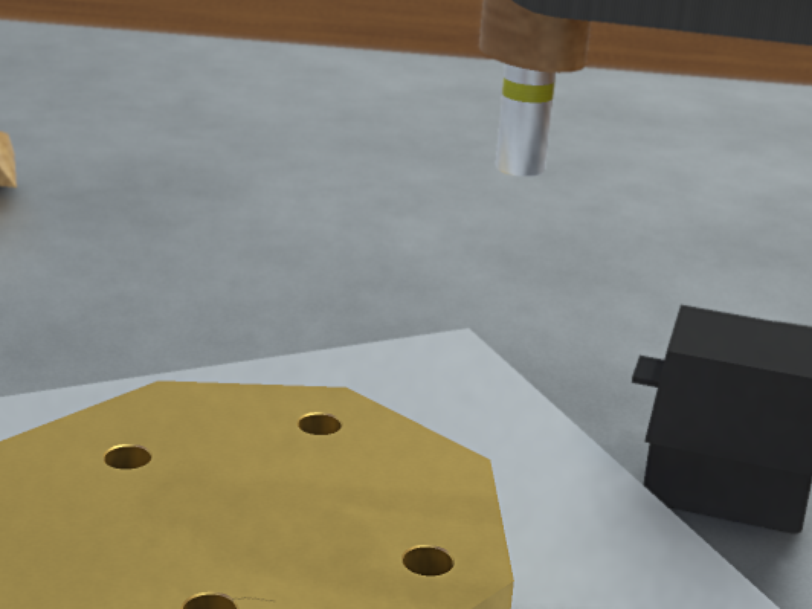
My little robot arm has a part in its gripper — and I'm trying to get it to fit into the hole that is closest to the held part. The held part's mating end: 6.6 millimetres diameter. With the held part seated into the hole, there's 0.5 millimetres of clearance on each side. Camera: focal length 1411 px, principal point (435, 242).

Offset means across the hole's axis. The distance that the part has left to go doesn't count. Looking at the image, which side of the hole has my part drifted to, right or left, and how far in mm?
Right, 7.7 mm
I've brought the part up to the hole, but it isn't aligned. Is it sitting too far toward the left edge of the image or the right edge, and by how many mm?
The right edge, 7.7 mm
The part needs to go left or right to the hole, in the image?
Left
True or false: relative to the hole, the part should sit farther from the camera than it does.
True
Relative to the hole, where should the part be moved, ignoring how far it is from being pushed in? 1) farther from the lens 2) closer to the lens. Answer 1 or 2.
1
